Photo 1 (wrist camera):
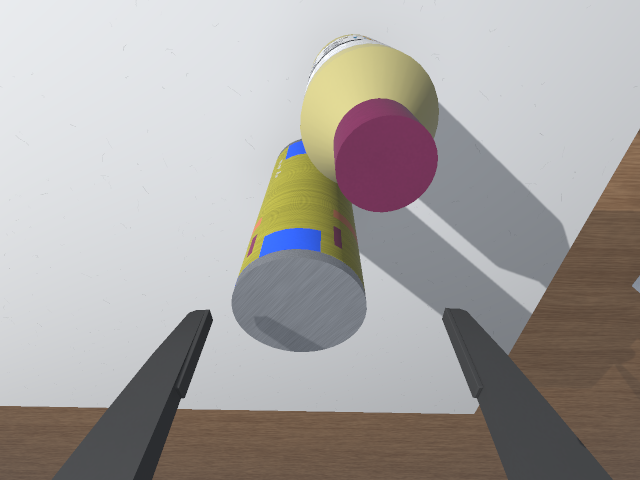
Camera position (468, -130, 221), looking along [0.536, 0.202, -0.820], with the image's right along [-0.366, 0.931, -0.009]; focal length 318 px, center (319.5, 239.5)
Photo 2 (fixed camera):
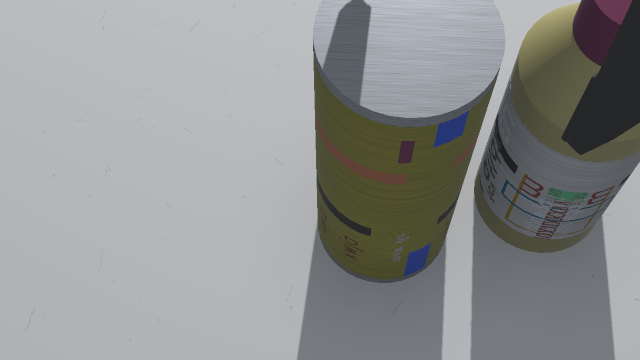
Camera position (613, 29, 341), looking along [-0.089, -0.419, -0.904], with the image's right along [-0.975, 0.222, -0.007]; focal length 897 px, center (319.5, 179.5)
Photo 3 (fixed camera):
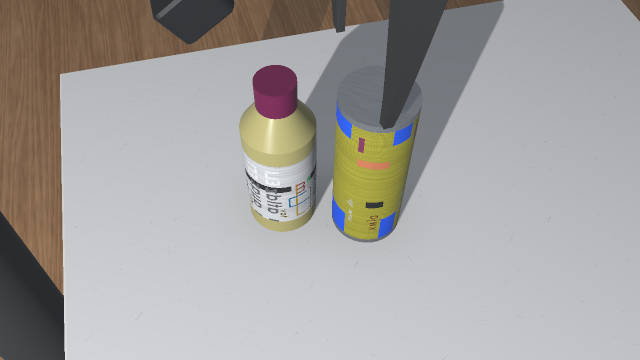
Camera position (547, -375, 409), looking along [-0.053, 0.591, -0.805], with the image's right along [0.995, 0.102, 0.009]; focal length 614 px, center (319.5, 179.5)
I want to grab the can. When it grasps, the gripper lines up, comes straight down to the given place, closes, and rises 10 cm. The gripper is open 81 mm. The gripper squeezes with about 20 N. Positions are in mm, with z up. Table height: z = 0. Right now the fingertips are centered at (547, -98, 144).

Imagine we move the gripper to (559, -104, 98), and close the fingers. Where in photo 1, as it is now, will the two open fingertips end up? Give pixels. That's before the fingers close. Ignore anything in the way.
(221, 254) and (387, 252)

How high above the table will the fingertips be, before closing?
98 mm

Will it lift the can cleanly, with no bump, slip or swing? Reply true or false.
true
